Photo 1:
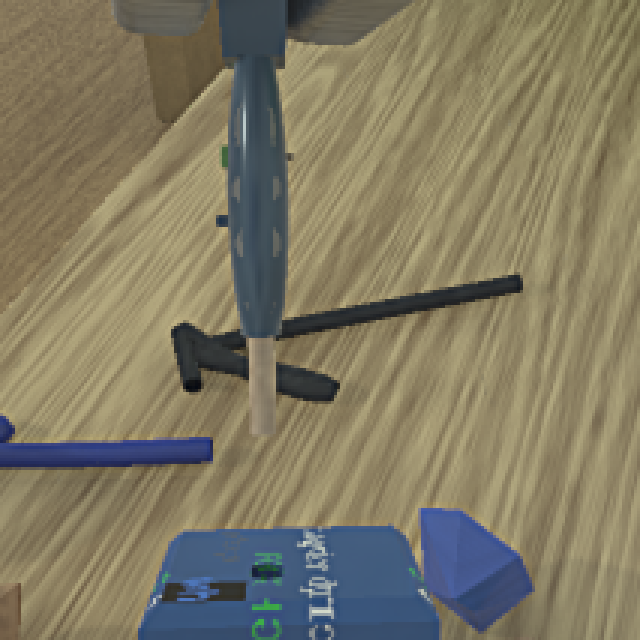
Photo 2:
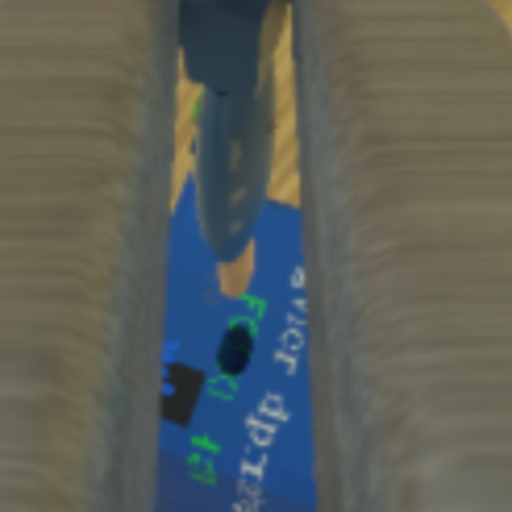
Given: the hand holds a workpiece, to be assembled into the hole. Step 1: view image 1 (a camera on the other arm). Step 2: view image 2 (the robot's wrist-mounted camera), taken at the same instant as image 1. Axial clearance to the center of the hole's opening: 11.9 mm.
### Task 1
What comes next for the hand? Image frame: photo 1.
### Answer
It's lined up and straight, so guide it straight in.
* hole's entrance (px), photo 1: [267, 571]
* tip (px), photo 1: [264, 431]
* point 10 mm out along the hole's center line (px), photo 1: [264, 454]
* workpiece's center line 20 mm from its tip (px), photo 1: [258, 185]
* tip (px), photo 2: [236, 275]
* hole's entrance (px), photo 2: [235, 349]
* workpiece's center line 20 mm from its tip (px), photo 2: [236, 133]
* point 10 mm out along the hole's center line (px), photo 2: [235, 290]
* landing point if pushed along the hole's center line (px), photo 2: [236, 347]
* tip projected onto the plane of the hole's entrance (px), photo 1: [267, 570]
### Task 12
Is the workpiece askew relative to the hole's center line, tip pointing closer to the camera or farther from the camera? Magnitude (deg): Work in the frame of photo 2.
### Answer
0 degrees
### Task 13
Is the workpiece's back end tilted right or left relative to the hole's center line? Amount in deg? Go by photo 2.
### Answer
0 degrees
